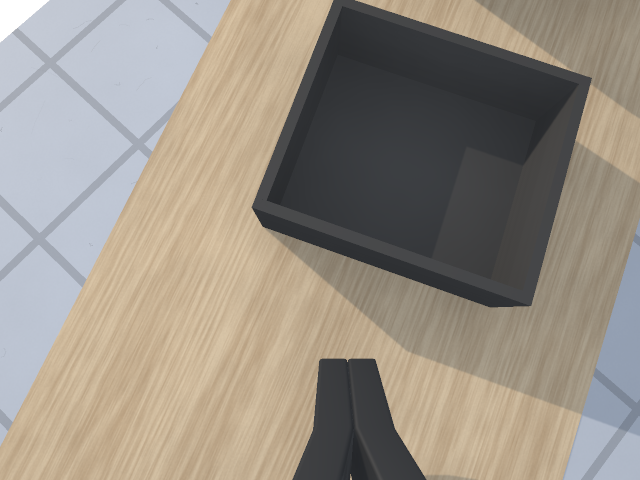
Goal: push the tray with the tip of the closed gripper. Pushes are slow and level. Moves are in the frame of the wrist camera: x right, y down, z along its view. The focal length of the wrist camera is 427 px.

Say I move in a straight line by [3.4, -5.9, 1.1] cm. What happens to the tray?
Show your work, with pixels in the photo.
The push goes from [346, 384] to [436, 213].
In the photo, it goes mostly up.
The center of mass is at [413, 161]. Projected to the push's height, it's at [421, 149].
The push's line passes right of the center of mass.
Pushing up, right of the center of mass, turns it counterclockwise.
Answer: It slides, and turns counterclockwise by about 15° (seen from above).

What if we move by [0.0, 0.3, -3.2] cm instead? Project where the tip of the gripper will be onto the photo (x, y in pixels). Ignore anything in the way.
[353, 435]
